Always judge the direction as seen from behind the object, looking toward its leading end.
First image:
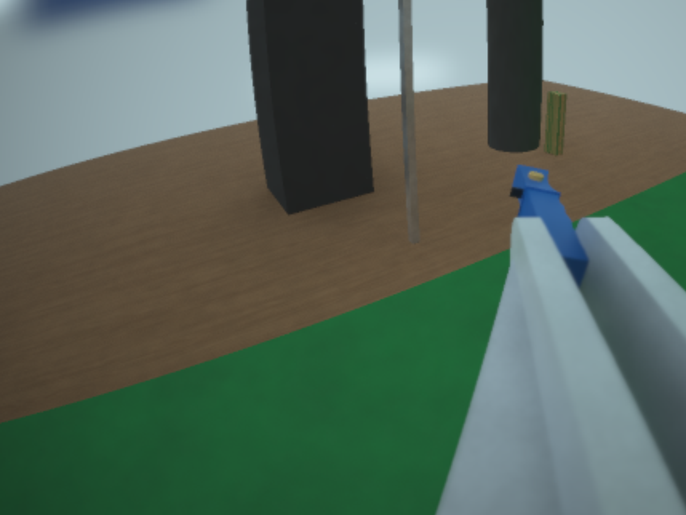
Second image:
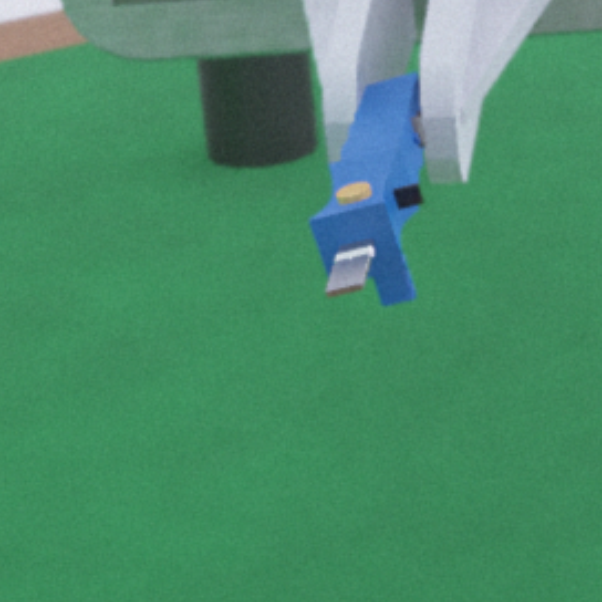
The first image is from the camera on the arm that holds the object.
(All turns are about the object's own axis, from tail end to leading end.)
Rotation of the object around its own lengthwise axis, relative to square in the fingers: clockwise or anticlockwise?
clockwise

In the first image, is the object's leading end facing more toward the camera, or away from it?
away
